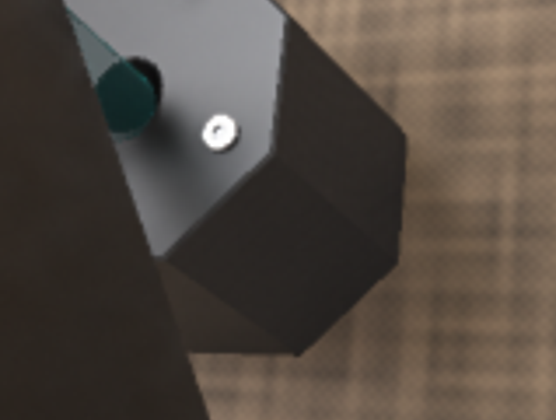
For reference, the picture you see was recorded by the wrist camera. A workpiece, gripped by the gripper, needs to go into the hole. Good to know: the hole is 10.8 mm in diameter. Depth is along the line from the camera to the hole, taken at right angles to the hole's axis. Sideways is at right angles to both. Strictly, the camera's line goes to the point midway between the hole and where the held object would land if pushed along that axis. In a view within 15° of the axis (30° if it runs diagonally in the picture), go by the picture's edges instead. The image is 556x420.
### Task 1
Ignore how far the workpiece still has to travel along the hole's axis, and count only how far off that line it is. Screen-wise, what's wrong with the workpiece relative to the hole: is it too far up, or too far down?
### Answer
It's too far down on the screen.
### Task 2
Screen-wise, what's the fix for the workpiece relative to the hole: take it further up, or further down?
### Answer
Take it further up on the screen.
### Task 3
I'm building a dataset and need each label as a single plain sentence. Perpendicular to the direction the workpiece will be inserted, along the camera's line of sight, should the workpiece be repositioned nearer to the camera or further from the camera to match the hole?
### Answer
It should be repositioned further from the camera.
